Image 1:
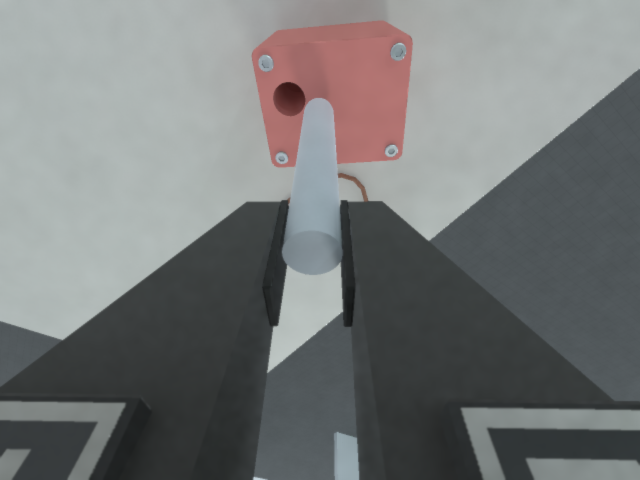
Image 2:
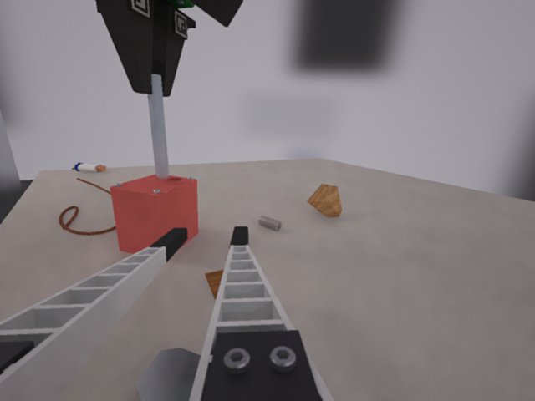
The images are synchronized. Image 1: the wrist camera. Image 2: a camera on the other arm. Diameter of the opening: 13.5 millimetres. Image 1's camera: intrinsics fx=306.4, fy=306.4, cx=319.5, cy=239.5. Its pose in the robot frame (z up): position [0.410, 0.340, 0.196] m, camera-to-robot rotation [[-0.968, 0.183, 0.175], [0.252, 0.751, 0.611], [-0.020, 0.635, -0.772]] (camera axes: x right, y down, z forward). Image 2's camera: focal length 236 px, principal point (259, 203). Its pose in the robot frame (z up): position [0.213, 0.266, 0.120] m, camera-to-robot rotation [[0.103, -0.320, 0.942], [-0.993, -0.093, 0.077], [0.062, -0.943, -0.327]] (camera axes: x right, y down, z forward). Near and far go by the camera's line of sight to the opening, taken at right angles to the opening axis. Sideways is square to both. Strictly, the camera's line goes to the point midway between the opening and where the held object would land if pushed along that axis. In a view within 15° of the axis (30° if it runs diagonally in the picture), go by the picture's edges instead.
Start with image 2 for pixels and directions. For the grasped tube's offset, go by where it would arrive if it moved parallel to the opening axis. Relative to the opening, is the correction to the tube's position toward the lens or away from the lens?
Away from the lens
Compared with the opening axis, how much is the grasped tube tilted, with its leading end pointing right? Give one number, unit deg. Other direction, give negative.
1
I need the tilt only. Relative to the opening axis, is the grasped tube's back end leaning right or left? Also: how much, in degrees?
Left, 1°
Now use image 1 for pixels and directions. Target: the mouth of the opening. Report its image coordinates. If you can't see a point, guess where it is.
(289, 99)
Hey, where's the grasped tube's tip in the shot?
(319, 109)
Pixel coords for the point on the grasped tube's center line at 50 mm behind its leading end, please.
(316, 164)
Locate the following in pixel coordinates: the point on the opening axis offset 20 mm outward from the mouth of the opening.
(283, 115)
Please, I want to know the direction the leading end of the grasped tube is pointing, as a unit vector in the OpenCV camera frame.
[0.01, -0.65, 0.76]
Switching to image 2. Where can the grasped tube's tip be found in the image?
(162, 179)
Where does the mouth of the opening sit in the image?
(174, 179)
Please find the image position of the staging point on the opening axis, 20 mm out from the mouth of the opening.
(173, 159)
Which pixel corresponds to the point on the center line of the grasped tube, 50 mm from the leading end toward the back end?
(157, 123)
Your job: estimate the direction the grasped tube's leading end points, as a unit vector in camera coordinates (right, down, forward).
[-0.04, 0.94, 0.33]
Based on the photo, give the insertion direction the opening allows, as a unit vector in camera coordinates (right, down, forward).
[-0.06, 0.94, 0.33]
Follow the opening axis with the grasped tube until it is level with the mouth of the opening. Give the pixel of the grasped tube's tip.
(163, 181)
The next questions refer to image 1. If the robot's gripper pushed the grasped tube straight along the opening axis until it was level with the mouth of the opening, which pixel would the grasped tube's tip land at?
(319, 107)
